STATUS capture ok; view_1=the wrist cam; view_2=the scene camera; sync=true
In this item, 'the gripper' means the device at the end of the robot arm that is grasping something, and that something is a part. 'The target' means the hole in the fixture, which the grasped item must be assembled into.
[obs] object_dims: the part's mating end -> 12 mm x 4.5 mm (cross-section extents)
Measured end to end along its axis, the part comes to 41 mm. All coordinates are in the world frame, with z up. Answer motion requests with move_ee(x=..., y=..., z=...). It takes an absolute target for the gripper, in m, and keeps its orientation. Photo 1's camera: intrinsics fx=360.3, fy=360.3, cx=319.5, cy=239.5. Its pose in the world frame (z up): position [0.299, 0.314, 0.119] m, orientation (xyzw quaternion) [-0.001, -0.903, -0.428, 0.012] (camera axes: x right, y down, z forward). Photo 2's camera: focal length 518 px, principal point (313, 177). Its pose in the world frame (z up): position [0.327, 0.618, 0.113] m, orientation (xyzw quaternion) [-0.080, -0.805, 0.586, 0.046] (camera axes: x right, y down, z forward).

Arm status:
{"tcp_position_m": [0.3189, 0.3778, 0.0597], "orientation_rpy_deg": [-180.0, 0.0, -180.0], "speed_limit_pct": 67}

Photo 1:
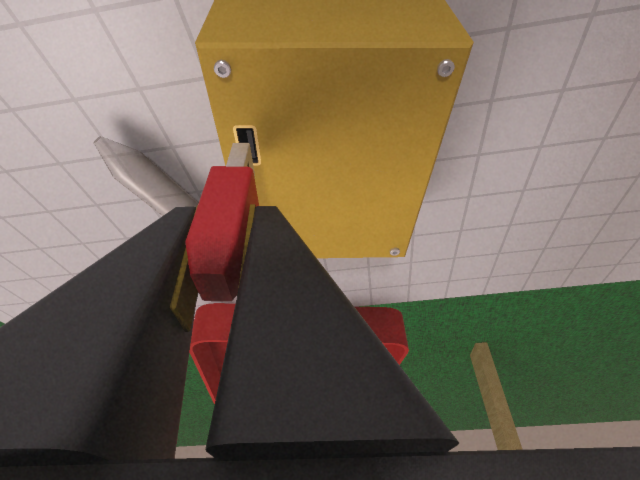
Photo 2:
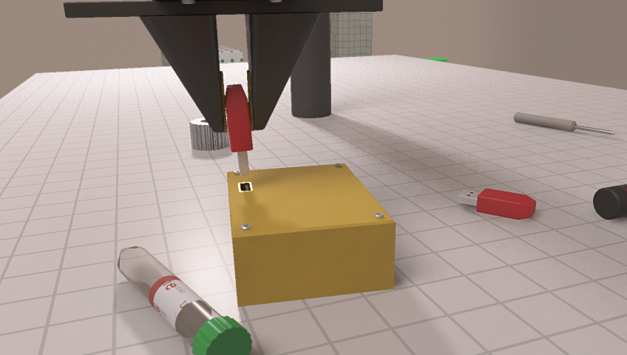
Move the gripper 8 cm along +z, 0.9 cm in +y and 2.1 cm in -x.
move_ee(x=0.2979, y=0.3868, z=0.1397)
